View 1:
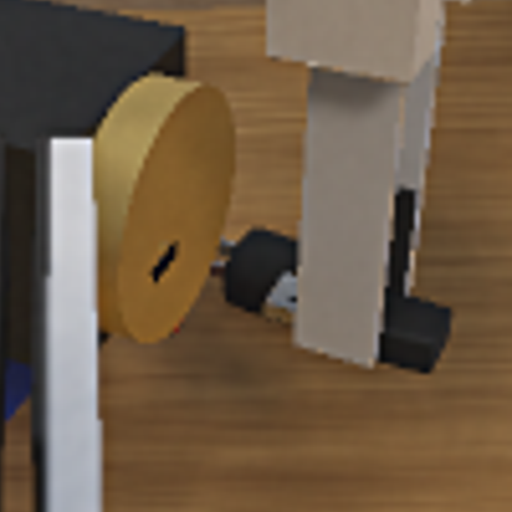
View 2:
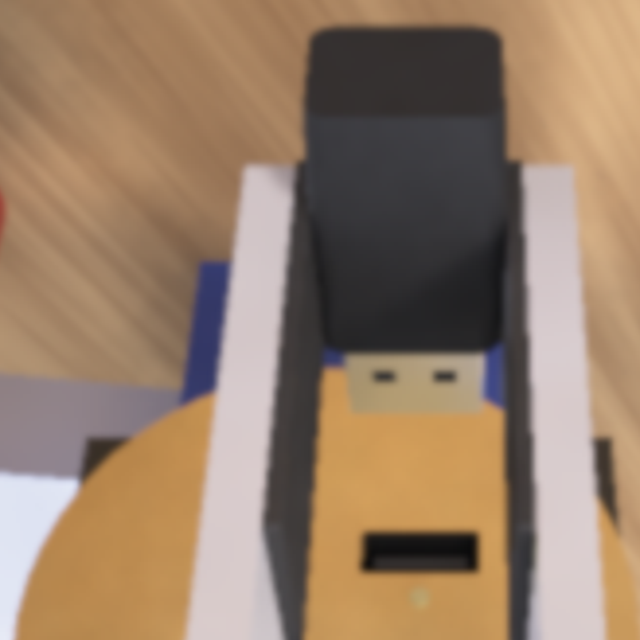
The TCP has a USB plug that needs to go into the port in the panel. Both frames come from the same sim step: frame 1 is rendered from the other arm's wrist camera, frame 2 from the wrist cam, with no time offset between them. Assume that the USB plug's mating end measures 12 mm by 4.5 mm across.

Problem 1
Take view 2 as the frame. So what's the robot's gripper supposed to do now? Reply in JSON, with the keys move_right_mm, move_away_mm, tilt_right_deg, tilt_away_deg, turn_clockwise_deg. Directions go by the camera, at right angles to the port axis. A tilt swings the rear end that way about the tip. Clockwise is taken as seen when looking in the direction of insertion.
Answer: {"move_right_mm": -0.1, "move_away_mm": 0.1, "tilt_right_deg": 0, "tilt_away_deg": 0, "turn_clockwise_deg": 0}
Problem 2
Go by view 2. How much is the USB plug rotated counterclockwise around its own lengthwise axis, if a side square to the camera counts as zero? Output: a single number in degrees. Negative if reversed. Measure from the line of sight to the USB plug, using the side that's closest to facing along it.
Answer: -3
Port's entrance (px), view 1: [164, 262]
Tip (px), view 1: [274, 294]
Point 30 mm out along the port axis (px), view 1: [281, 296]
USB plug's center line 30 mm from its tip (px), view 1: [401, 330]
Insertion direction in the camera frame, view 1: [-0.86, -0.26, 0.44]
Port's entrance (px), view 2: [420, 552]
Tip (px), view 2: [416, 394]
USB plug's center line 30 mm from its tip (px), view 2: [407, 159]
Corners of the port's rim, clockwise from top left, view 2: [361, 530], [480, 530], [480, 574], [359, 574]
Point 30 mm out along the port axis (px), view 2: [414, 382]
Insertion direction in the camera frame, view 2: [0.00, 0.63, 0.78]
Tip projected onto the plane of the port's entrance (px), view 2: [421, 553]
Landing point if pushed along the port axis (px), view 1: [164, 262]
